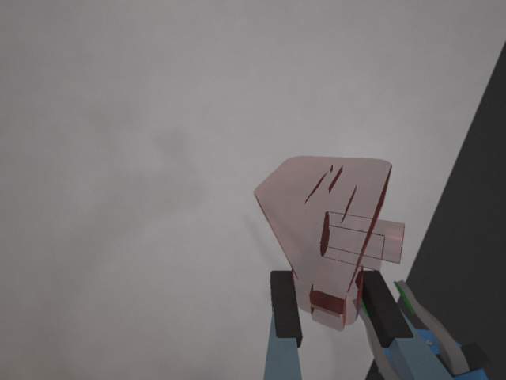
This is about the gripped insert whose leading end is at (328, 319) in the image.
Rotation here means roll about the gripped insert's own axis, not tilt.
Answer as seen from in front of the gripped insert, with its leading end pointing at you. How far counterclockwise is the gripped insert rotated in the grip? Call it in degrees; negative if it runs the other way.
+31.3
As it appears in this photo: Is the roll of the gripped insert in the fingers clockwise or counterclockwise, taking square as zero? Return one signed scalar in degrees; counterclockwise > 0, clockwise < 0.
-31.3
